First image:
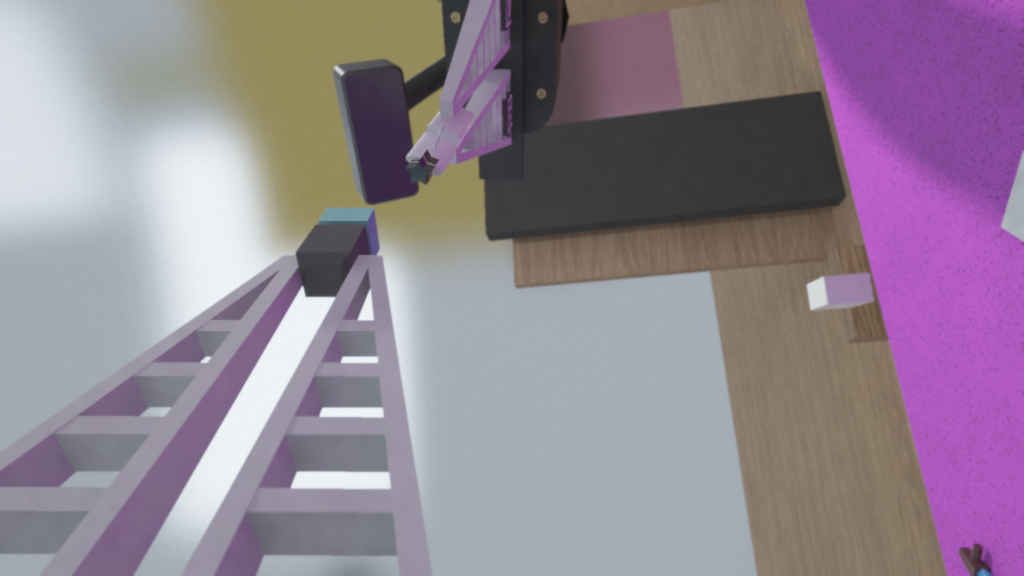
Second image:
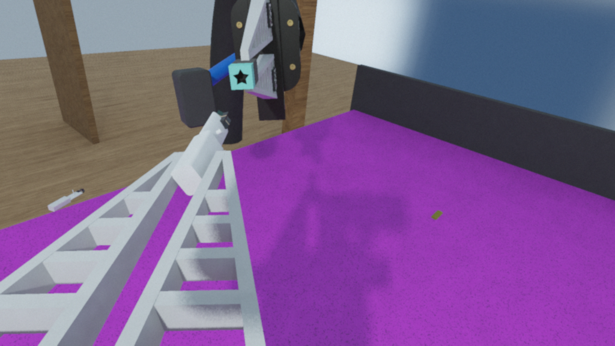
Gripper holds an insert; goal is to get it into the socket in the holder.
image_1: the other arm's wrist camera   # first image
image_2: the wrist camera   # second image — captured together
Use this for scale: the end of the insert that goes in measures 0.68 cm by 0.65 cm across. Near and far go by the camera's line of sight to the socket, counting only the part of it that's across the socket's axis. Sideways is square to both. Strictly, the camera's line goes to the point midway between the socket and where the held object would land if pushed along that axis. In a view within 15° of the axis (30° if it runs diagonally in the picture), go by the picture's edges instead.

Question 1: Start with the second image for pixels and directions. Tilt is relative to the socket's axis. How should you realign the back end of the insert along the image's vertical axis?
Tilt it up
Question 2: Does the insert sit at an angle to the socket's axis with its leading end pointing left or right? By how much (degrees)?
Right, 1°
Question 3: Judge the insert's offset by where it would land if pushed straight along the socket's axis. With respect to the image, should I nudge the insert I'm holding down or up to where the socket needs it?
up
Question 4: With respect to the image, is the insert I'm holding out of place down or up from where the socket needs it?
down
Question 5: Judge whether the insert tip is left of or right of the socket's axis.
Left
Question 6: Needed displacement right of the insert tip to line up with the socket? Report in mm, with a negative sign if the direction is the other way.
+5.8
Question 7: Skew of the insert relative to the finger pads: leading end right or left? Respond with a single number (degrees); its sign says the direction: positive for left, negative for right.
0
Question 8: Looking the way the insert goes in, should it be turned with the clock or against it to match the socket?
With it
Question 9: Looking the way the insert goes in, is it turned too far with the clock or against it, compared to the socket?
Against it
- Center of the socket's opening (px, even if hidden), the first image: (354, 228)
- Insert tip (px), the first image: (418, 174)
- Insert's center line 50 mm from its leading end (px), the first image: (456, 118)
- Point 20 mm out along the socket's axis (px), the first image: (372, 196)
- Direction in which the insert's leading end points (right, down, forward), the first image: [-0.12, 0.54, -0.84]
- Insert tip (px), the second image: (223, 116)
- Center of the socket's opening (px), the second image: (241, 77)
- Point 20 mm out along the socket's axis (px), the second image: (233, 86)
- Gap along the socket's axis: 19.5 mm
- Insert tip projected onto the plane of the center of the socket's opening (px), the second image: (231, 105)
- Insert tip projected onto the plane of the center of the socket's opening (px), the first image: (405, 203)
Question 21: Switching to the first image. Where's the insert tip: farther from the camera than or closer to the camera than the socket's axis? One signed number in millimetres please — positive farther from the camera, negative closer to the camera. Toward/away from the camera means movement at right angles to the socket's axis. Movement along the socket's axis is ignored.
-12.0
